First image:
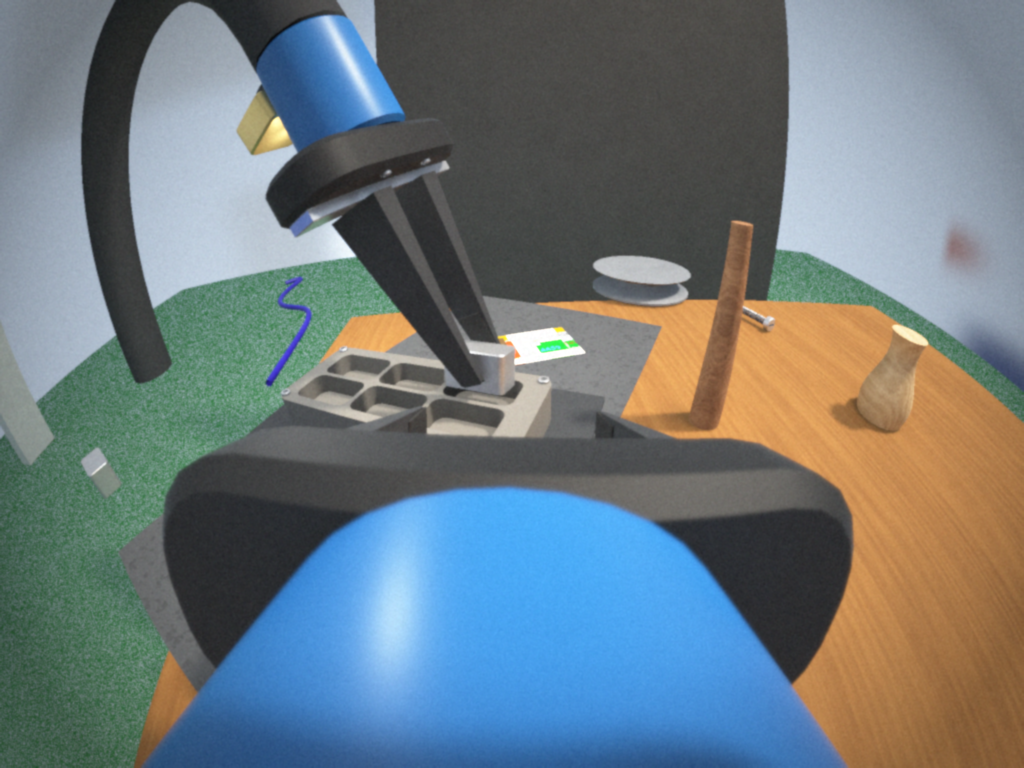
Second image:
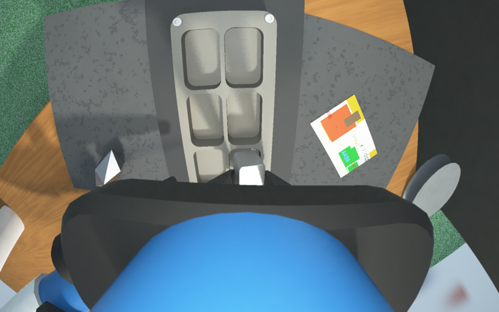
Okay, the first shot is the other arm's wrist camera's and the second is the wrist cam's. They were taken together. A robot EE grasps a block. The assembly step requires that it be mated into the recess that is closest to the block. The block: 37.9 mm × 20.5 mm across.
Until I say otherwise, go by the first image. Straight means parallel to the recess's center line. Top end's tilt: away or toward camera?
away
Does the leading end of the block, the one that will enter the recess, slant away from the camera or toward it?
toward
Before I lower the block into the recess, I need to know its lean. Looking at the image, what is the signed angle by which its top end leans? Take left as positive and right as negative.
-4°
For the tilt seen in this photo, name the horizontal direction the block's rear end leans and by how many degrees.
Right, 4°
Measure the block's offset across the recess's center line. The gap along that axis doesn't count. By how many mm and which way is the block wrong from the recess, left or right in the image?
1.7 mm left
